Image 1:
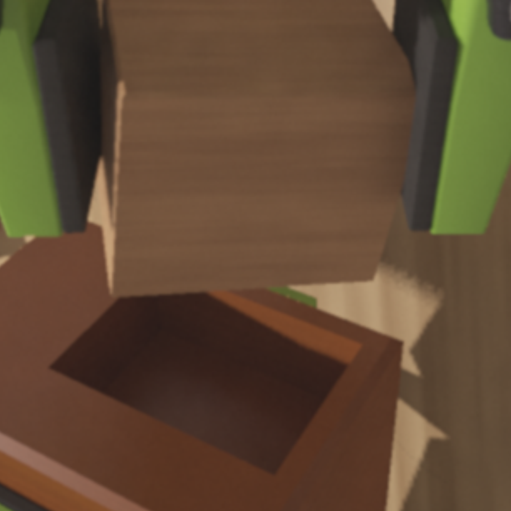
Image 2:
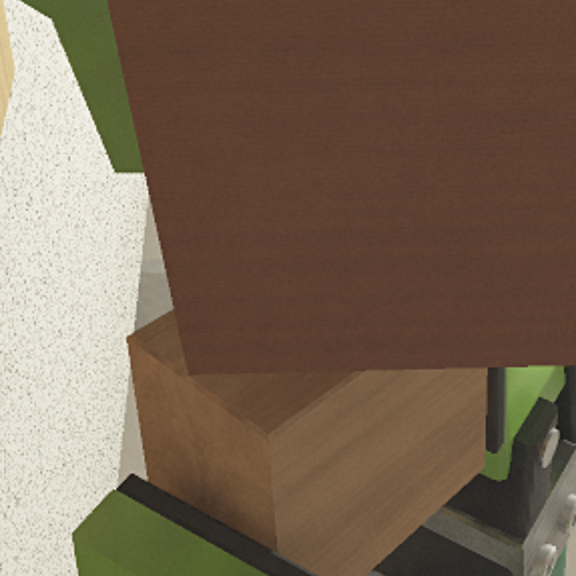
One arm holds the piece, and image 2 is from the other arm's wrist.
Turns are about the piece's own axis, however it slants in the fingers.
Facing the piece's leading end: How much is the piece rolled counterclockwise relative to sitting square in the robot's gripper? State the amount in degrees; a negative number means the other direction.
-11

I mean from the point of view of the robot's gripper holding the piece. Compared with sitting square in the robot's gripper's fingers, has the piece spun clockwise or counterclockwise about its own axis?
counterclockwise

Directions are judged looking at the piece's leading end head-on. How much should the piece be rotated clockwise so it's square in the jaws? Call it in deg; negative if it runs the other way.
-11
